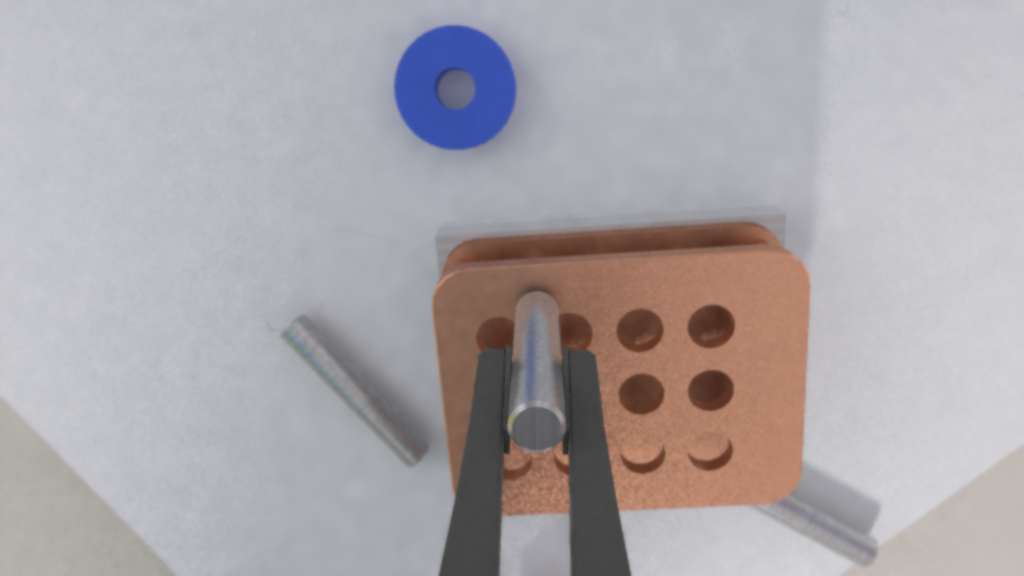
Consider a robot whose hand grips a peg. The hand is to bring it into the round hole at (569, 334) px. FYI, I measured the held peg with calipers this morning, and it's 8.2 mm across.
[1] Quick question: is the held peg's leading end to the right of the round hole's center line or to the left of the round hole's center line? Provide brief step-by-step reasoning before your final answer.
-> Leading end at [537, 310], round hole at [569, 334]
Gap along the axis ≈ 2.3 mm
Pushed straight in, it lands at [537, 306]
Its miss has a component of 31.1 px to the left
Scale that way ≈ 5.09 px/mm
Offset = 31.1 / 5.09 = 6.1 mm
=> Left
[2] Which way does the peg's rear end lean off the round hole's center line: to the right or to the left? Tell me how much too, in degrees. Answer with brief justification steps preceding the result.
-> Leading end at [537, 310]
30 mm back along its center line: [536, 377]
If it were straight, that would be at [536, 377]
The difference has a component of 0.5 px to the right
At about 6.33 px/mm, that's 0.5 / 6.33 = 0.1 mm
Its rear end leans asin(0.1 / 30) = 0° that way
=> 0°
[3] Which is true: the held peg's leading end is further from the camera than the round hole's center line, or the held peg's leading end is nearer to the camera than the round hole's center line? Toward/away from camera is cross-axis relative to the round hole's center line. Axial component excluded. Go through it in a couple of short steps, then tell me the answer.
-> Leading end at [537, 310], round hole at [569, 334]
Gap along the axis ≈ 2.3 mm
Pushed straight in, it lands at [537, 306]
Its miss has a component of 29.8 px nearer to the camera
Scale that way ≈ 4.74 px/mm
Offset = 29.8 / 4.74 = 6.3 mm
=> Nearer
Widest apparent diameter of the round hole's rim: 47 px
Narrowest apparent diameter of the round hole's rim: 43 px
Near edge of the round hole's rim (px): [568, 312]
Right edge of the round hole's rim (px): [592, 333]
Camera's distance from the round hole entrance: 16.0 cm
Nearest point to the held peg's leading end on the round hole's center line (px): [569, 339]
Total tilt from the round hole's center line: 0°
